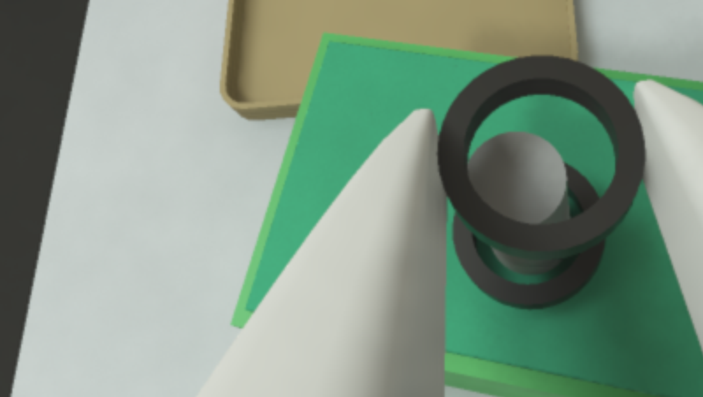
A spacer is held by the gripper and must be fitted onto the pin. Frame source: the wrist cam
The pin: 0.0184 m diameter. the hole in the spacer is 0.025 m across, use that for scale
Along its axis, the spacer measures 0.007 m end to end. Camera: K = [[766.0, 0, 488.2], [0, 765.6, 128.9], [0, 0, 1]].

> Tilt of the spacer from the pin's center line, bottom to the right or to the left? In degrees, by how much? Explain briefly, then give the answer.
Bottom at [540, 162]
10 mm back along its center line: [539, 142]
If it were straight, that would be at [537, 141]
The difference has a component of 2.5 px to the right
At about 6.35 px/mm, that's 2.5 / 6.35 = 0.4 mm
Its top leans asin(0.4 / 10) = 2° that way, so its bottom points to the left
Answer: left, 2 degrees
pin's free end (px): [514, 179]
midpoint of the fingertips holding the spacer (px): [537, 136]
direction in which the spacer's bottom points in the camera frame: [0.08, 0.36, 0.93]
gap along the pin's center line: 6.7 mm
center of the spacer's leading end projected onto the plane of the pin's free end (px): [543, 174]
